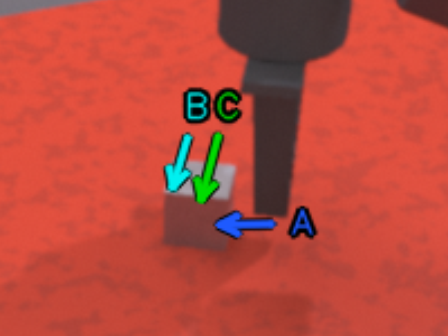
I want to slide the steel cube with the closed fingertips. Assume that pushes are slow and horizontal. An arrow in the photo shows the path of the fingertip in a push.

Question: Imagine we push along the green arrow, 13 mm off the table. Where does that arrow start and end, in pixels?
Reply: From (218, 135) to (201, 199)

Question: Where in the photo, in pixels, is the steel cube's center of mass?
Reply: (199, 205)

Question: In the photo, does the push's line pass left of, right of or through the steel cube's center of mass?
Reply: Through it

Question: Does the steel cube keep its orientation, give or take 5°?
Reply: Yes.
